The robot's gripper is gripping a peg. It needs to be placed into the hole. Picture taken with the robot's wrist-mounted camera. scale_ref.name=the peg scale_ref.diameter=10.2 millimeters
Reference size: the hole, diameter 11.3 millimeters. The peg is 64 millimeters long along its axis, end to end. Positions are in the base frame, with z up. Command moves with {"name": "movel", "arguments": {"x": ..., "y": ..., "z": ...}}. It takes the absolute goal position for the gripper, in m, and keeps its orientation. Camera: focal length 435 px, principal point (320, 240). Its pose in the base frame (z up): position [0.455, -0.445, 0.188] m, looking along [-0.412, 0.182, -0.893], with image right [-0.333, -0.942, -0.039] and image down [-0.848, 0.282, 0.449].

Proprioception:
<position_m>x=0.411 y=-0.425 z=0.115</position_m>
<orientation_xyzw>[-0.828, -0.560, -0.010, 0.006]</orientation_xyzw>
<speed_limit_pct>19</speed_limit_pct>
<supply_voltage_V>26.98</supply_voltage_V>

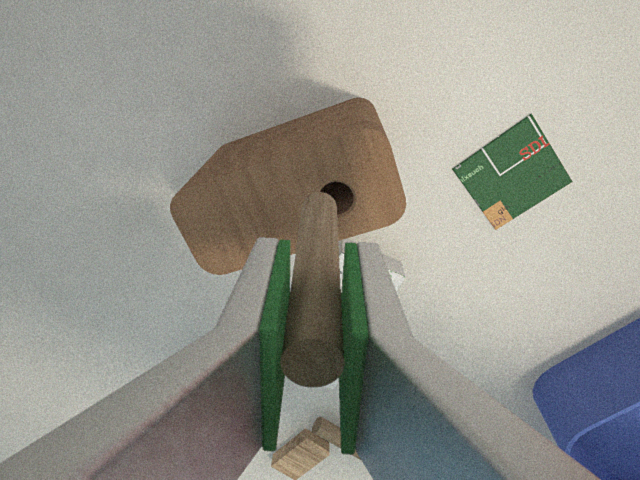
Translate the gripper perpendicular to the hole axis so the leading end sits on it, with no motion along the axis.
{"name": "movel", "arguments": {"x": 0.408, "y": -0.429, "z": 0.115}}
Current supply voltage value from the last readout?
26.98 V
